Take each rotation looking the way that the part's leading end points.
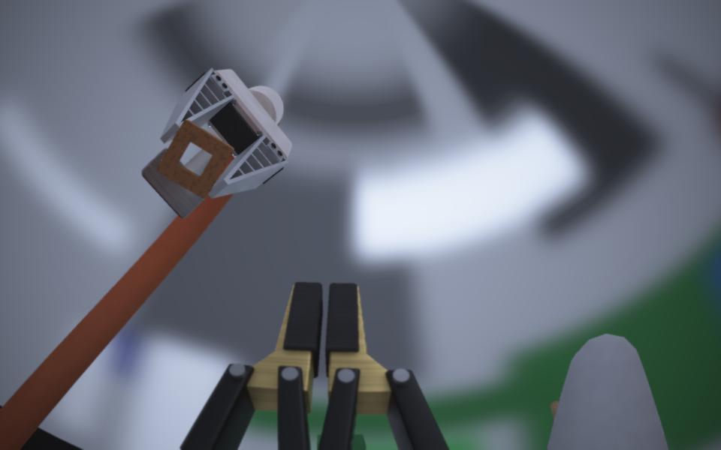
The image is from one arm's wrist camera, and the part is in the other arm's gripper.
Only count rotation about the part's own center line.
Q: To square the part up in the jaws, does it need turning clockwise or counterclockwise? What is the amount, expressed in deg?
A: 17 degrees counterclockwise
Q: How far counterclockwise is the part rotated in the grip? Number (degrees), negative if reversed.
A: -17
